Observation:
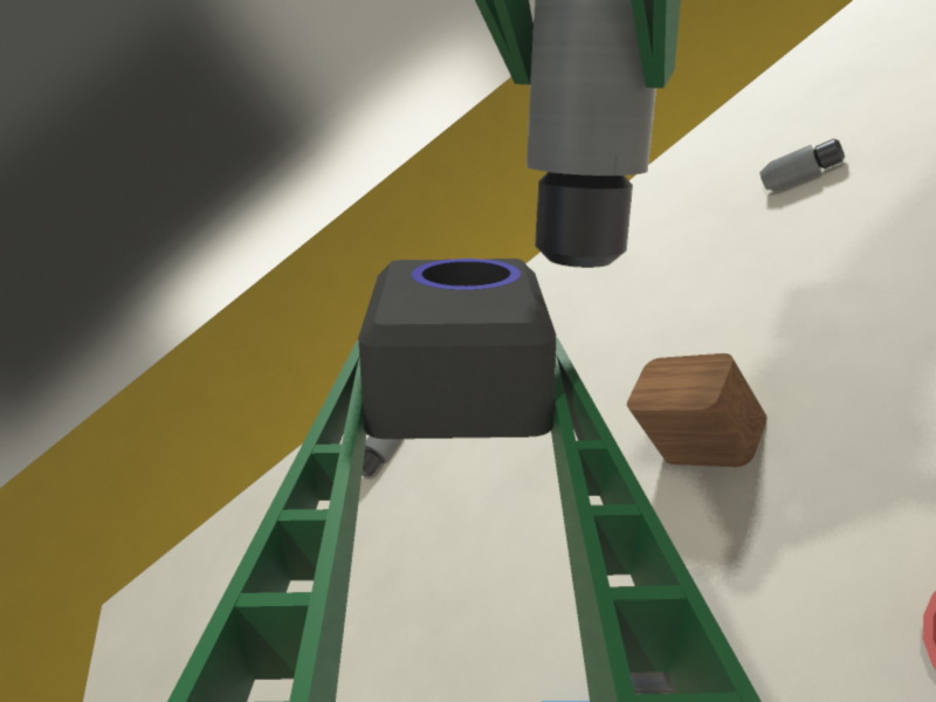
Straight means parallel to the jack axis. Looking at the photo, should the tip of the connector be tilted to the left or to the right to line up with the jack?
To the right.

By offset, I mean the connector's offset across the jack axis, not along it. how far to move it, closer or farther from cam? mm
farther, 3 mm

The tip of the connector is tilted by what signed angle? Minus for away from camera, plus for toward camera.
+3.0°

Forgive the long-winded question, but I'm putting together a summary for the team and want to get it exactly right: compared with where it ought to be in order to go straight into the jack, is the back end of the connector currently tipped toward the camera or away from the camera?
Away

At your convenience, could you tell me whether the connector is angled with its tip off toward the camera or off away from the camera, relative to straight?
Toward

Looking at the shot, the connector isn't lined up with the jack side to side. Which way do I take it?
Left

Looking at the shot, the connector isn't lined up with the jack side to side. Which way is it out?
Right

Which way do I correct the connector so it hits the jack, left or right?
left
